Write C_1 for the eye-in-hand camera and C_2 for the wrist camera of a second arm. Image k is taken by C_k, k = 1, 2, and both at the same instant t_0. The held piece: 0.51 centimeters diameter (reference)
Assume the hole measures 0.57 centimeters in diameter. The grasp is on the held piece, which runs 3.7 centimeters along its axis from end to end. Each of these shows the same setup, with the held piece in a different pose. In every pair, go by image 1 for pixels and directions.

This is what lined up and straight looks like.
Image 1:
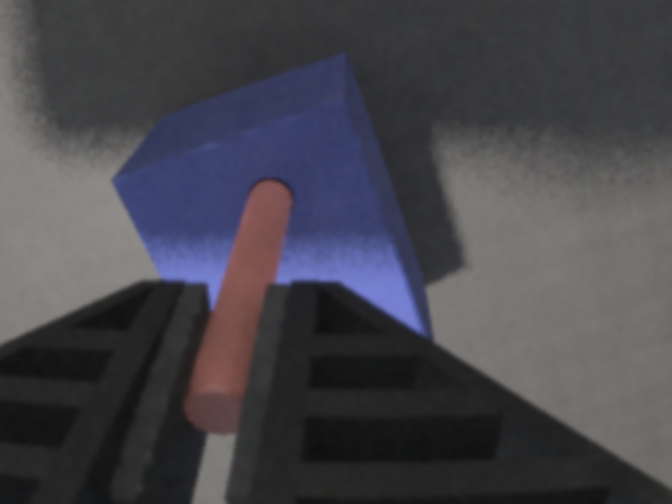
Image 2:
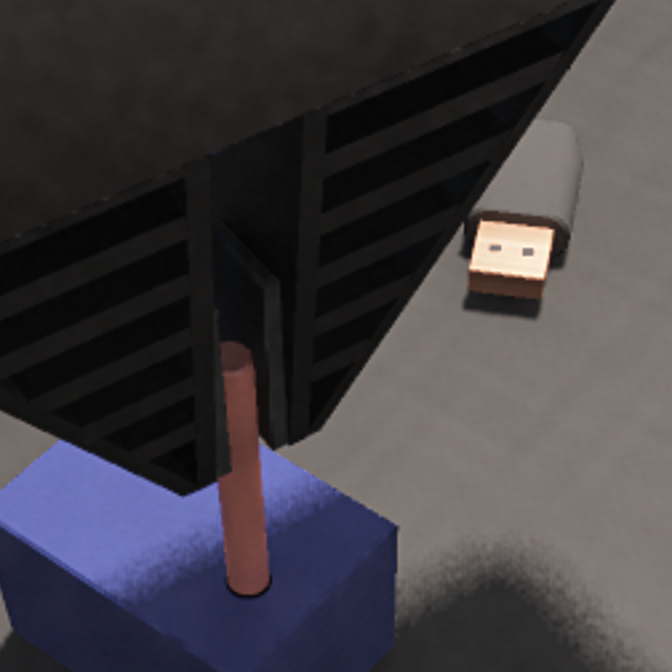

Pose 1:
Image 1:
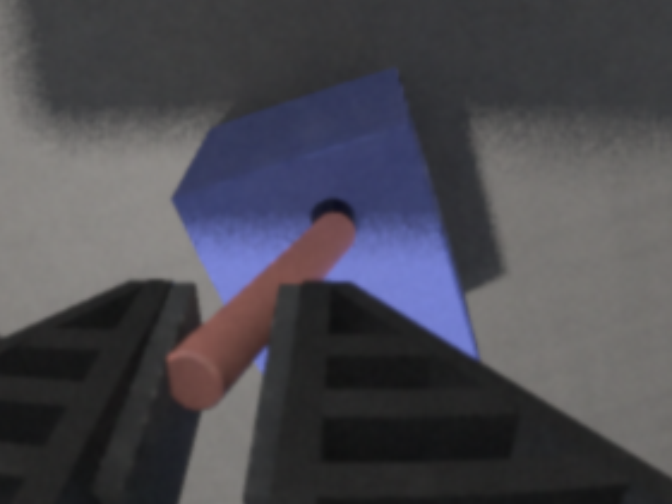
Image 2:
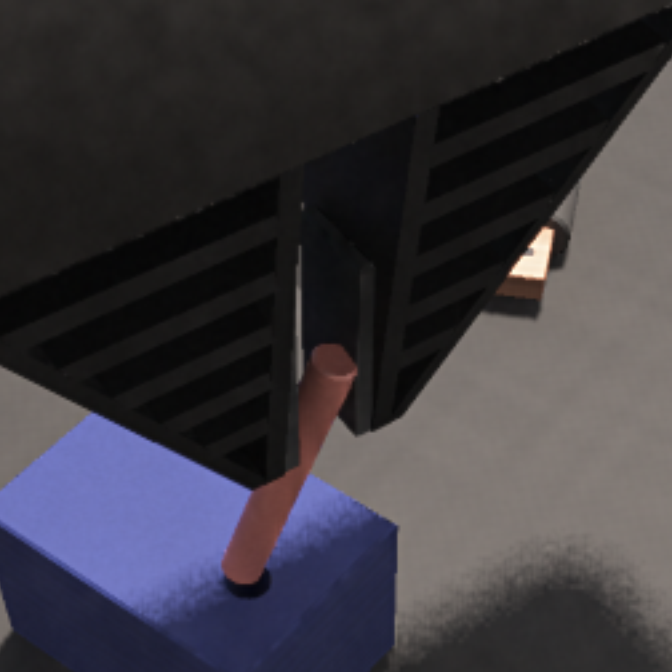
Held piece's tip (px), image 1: (336, 232)

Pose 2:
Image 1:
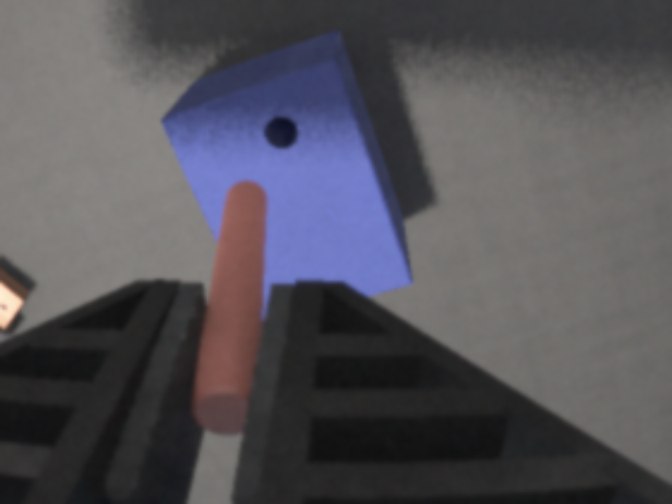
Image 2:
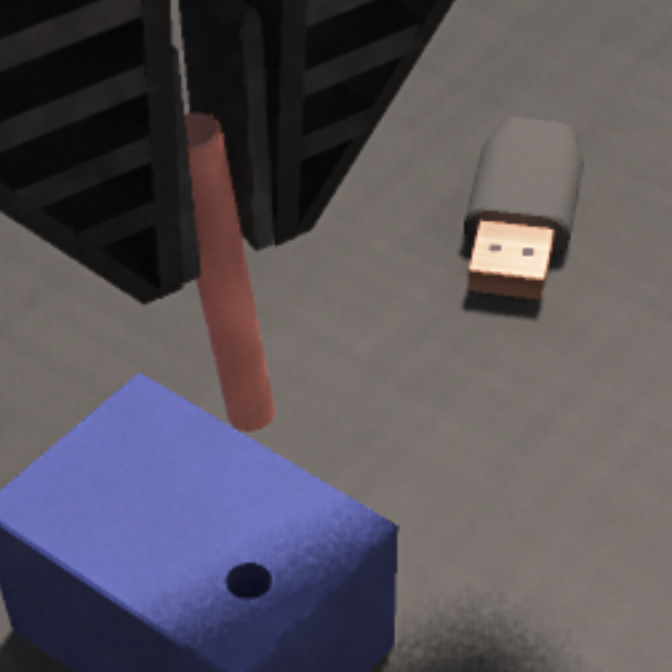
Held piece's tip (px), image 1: (246, 198)

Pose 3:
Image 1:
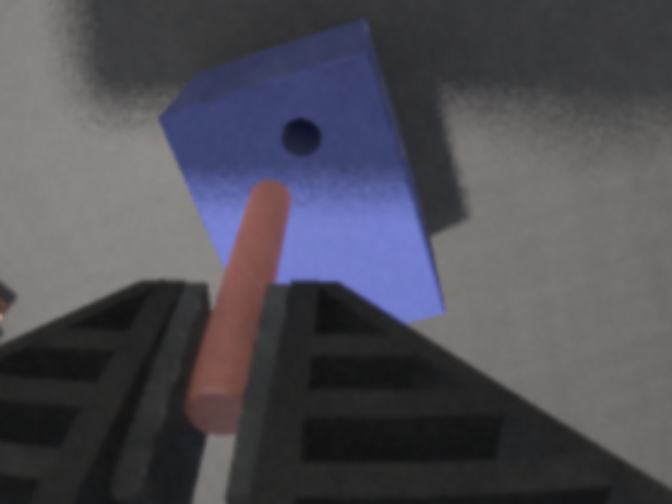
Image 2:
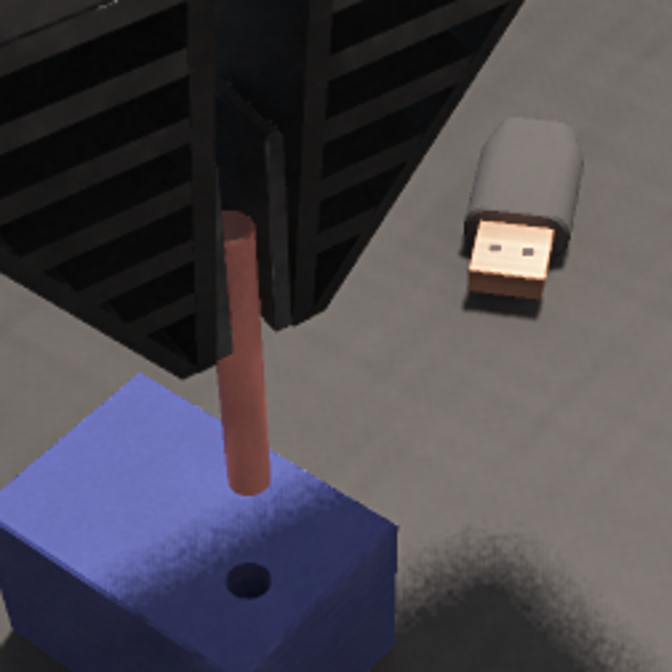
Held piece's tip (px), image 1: (270, 198)

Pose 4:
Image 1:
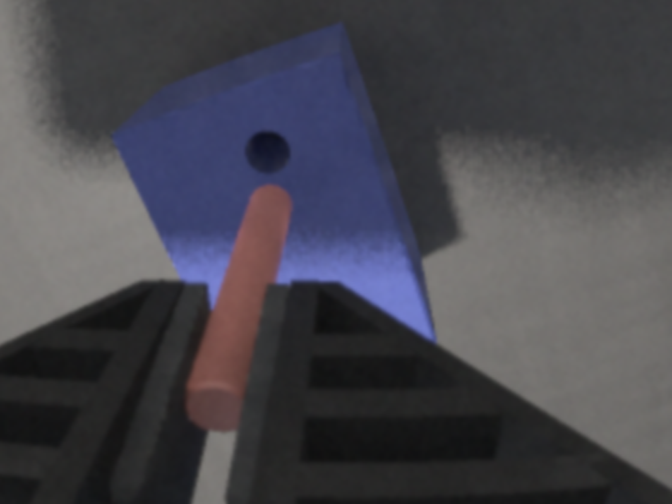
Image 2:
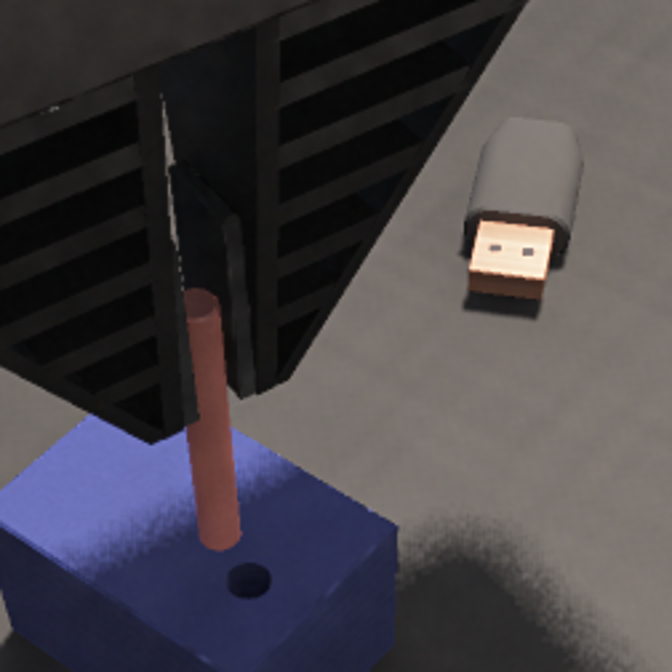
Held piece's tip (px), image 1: (271, 203)
